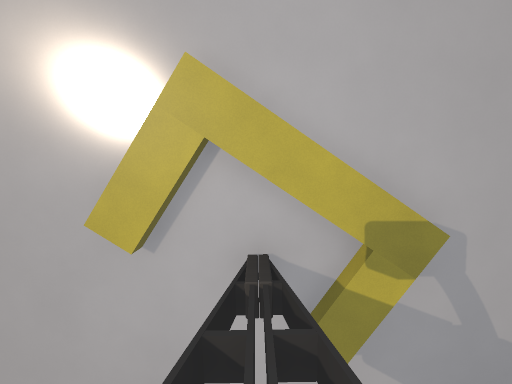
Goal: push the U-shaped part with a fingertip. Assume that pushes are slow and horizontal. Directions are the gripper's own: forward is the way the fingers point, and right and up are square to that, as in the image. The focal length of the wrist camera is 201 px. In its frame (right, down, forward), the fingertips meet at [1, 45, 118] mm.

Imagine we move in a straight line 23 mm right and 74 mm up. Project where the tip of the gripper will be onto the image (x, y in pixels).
[297, 137]

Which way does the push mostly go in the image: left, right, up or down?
up

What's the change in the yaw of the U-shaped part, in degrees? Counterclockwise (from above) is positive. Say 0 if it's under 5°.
0
